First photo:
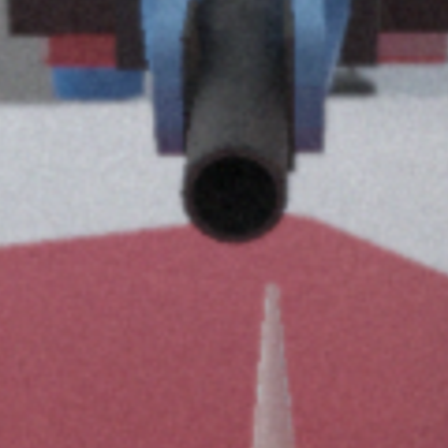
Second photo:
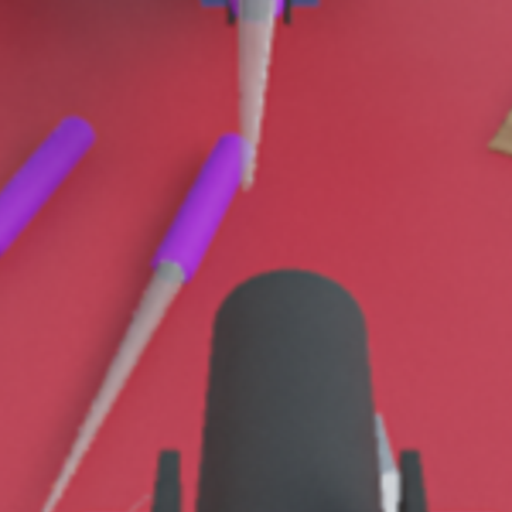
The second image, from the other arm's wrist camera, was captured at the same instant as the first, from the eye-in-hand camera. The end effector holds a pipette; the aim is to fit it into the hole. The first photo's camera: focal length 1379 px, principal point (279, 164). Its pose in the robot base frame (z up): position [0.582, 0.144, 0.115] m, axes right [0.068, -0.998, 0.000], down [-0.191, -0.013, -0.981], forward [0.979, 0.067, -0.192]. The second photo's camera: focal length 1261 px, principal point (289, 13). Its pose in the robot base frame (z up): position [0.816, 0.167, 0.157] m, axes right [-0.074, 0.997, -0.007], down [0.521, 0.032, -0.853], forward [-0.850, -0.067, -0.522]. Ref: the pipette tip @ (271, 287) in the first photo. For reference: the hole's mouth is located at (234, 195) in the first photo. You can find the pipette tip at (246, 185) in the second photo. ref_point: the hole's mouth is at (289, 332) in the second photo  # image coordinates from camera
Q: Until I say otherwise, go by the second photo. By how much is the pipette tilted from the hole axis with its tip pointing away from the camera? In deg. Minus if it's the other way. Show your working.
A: Tip at (246, 185)
50 mm back along its center line: (256, 6)
If it were straight, that would be at (257, 6)
The difference has a component of 0.0 px further from the camera
At about 6.72 px/mm, that's 0.0 / 6.72 = 0.0 mm
Its back end leans asin(0.0 / 50) = 0° that way
=> 0
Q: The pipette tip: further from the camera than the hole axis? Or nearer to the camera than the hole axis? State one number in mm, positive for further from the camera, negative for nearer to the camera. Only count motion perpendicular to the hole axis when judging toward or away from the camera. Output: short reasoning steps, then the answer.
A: The second photo: tip at (246, 185), hole at (289, 332)
The first photo: tip at (271, 287), hole at (234, 195)
Let g be the gap along the axis, d the offset away from the second photo's camera, and s the offset to the right in the second photo
s ≈ -4.4 mm
In the second photo it looks 14.5 mm out along the axis: 0.59 g - 0.81 d - 0.03 s = 14.5
In the first photo it looks 9.1 mm out along the axis: 0.38 g + 0.92 d + 0.1 s = 9.1
Solving: g = 24.6 mm, d = 0.2 mm
=> +0.2
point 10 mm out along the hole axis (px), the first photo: (232, 229)
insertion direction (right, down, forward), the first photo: [-0.01, -0.36, 0.93]
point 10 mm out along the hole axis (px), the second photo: (289, 265)
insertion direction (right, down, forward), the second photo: [0.00, 0.37, -0.93]
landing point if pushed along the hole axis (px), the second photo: (236, 332)
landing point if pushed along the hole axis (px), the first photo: (271, 196)
